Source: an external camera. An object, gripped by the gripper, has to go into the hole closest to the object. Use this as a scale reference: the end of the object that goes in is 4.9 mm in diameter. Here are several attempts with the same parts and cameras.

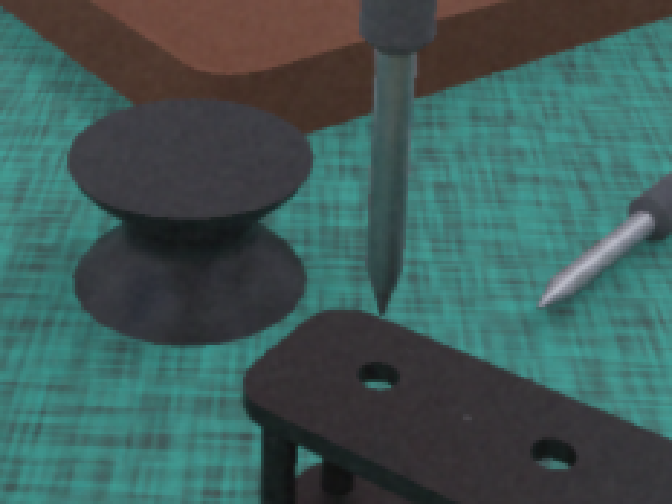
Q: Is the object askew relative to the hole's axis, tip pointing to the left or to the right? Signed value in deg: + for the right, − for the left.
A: 0
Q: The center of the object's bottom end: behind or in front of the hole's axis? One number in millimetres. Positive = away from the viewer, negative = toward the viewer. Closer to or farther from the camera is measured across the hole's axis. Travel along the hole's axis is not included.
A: 0
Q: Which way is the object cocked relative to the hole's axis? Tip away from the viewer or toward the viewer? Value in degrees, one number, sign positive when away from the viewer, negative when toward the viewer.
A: 0
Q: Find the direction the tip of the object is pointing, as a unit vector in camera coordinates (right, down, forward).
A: [-0.02, 0.94, 0.34]

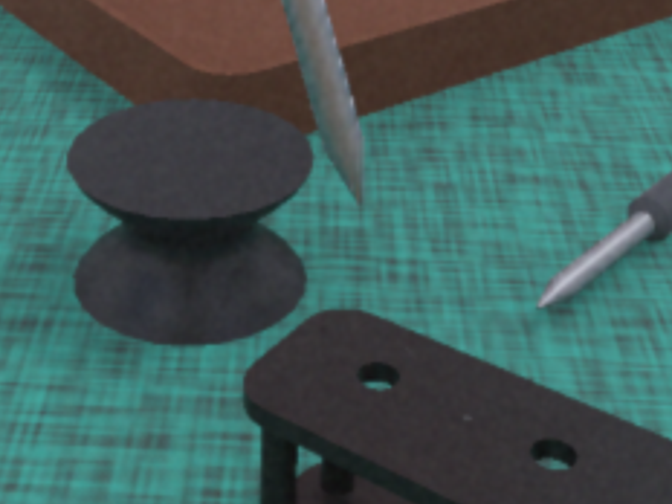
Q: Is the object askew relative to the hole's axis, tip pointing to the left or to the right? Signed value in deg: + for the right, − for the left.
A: 18
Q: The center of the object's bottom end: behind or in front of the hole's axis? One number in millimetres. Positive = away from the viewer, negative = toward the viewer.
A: -8
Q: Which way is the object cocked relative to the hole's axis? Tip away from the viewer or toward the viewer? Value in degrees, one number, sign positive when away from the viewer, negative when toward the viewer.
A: -13
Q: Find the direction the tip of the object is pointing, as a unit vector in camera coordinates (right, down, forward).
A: [0.27, 0.96, 0.09]

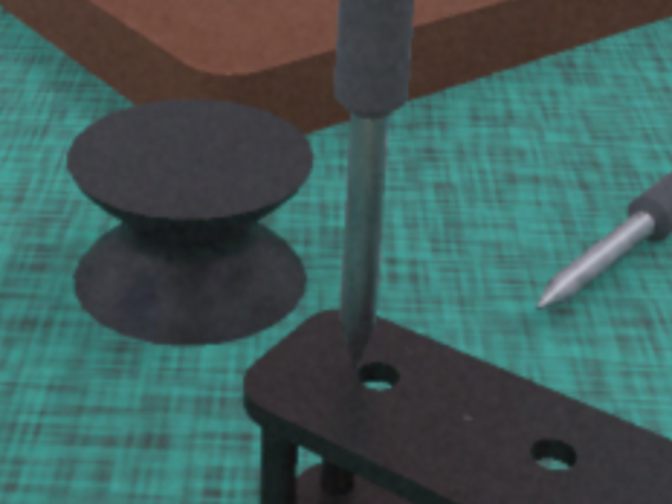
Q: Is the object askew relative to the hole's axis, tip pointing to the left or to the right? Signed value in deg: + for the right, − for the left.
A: -1
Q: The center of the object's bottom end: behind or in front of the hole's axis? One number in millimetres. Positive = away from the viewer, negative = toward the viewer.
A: 1
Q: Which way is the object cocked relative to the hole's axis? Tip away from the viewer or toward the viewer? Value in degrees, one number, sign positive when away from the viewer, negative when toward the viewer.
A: 0
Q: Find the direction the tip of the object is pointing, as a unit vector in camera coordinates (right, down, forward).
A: [-0.03, 0.94, 0.33]
